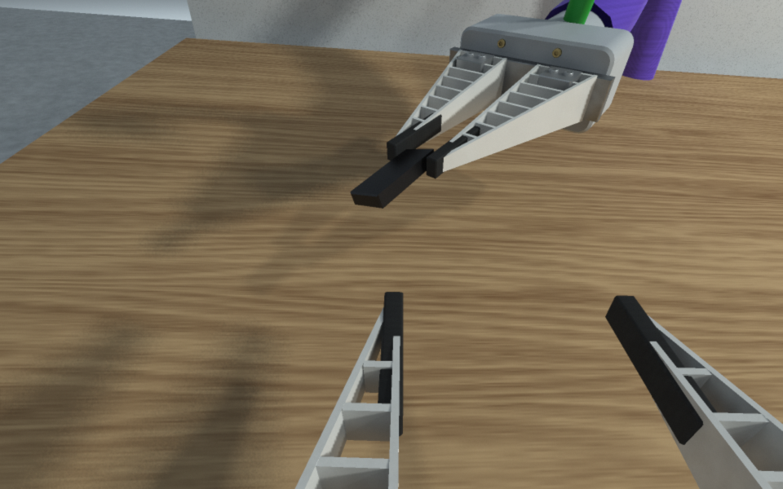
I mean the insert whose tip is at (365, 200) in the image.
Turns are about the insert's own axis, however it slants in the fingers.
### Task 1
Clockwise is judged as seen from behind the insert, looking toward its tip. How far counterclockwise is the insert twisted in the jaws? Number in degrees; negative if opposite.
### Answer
-17
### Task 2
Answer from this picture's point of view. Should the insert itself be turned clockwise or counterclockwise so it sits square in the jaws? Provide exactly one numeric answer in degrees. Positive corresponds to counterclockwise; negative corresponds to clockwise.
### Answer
-17
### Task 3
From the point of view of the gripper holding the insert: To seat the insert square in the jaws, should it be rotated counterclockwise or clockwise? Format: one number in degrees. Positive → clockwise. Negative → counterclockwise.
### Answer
-17
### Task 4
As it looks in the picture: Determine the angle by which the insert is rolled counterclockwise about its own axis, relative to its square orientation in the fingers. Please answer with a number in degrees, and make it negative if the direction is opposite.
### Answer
17
